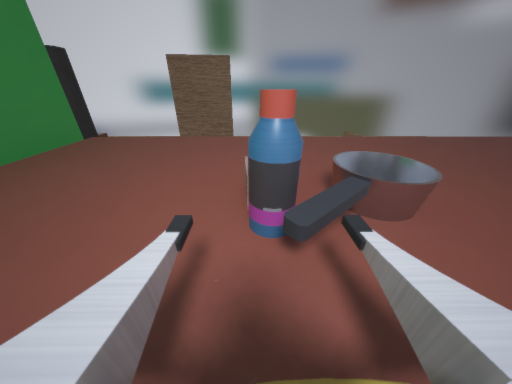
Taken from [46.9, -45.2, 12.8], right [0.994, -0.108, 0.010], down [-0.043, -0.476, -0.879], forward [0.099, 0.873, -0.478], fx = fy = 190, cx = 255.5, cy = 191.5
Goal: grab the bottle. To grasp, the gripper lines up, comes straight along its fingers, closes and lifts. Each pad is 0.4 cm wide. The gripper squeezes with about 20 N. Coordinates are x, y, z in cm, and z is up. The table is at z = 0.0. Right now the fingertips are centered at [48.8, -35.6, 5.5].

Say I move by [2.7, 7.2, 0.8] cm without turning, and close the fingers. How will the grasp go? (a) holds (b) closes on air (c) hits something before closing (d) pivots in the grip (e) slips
a

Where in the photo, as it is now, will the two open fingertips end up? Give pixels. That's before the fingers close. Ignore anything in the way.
[234, 166] and [333, 166]

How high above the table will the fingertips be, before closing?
6.3 cm
